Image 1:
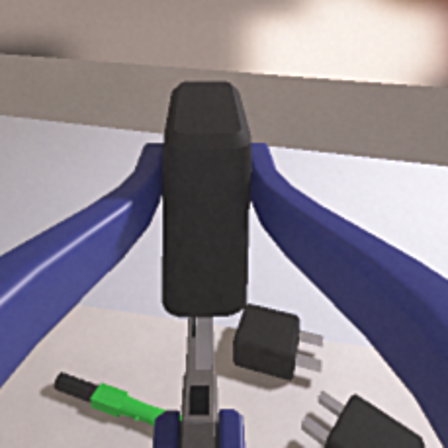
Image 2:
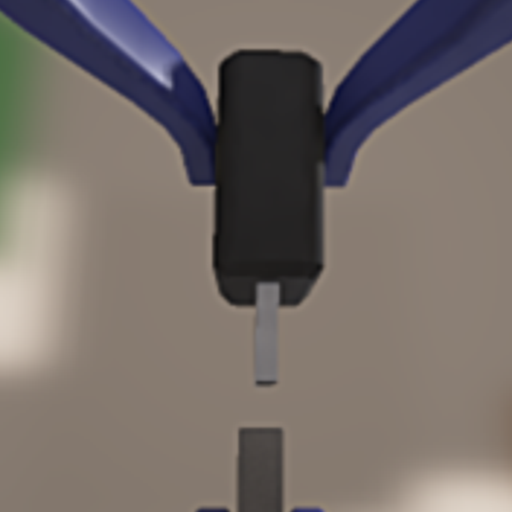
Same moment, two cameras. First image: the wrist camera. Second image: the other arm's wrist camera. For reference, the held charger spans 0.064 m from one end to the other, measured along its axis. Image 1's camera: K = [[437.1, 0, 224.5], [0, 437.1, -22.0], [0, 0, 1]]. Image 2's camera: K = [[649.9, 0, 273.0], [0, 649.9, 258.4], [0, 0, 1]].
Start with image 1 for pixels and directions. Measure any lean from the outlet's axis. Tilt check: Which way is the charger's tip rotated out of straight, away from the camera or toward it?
The tip is rotated 1.8° away from the camera.

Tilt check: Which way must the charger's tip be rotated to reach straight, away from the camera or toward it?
The tip must be rotated 1.8° toward the camera.

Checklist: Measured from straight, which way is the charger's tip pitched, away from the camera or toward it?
The tip is pitched 1.8° away from the camera.

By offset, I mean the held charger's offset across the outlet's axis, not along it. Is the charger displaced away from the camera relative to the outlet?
Yes
